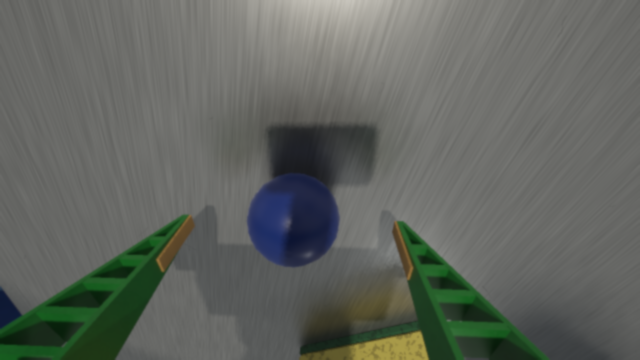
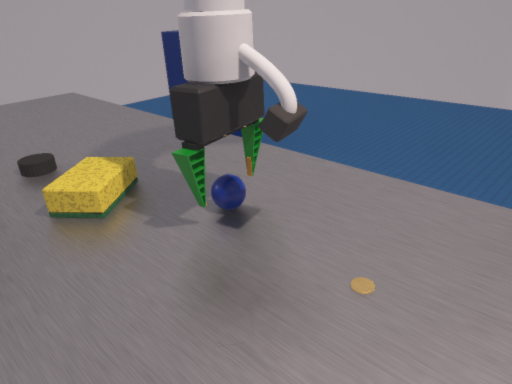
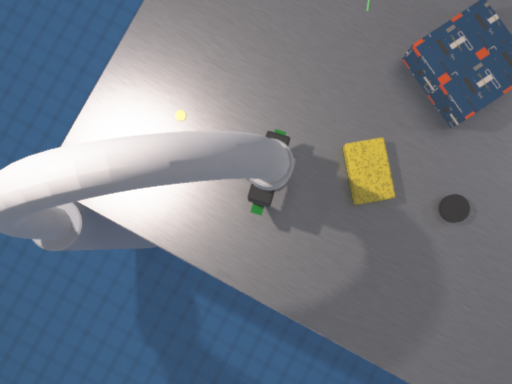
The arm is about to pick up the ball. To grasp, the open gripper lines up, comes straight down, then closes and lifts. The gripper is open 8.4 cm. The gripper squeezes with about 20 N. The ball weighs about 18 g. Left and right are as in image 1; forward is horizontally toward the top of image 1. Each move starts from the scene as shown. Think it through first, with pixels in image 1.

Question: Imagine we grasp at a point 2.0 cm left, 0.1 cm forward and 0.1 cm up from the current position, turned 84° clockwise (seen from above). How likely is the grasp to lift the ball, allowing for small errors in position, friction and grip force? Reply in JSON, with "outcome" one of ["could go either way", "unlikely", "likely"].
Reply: Open fingertips: (212, 125) and (265, 286)
Their height above the table: 2.3 cm
Way in: clear.
The fingers overlap it by 0.5 cm from their tips.
They only catch its edge, so the first finger pushes it aside.
Answer: {"outcome": "unlikely"}

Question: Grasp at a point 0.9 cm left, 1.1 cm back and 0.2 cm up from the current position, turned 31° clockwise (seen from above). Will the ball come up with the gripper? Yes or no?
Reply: Open fingertips: (176, 204) and (350, 280)
Their height above the table: 2.4 cm
Way in: clear.
The fingers overlap it by 1.0 cm from their tips.
They meet a corner or a slope.
That's too steep for friction to hold.
Answer: No

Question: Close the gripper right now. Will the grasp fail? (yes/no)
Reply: Open fingertips: (193, 220) and (393, 226)
Their height above the table: 2.2 cm
Way in: clear.
The fingers overlap it by 1.7 cm from their tips.
Width at the pads: 3.7 cm
Once gripped, the pads press on it about 10° from head-on.
Weight: about 18 g
Center of mass: (294, 218), 0.1 cm horizontally from the middle of where it's gripped
The pads can hold that.
Answer: no

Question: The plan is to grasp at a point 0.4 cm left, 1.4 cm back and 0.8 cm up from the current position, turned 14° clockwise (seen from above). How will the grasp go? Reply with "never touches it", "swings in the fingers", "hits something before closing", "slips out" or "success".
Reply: Open fingertips: (181, 241) and (377, 279)
Their height above the table: 3.0 cm
Way in: clear.
The fingers overlap it by 0.5 cm from their tips.
They meet a corner or a slope.
That's too steep for friction to hold.
Answer: slips out

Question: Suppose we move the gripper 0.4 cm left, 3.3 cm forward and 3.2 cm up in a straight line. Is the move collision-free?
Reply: Path of the gripper's tip: (292, 223) to (253, 210)
Height above the table: 2.2 cm to 5.4 cm
Nothing is in the way.
Answer: Yes

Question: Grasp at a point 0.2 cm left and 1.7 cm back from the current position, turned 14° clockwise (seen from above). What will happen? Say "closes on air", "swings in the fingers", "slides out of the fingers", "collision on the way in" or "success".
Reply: Open fingertips: (197, 232) and (378, 268)
Their height above the table: 2.2 cm
Way in: clear.
The fingers overlap it by 1.1 cm from their tips.
They meet a corner or a slope.
That's too steep for friction to hold.
Answer: slides out of the fingers
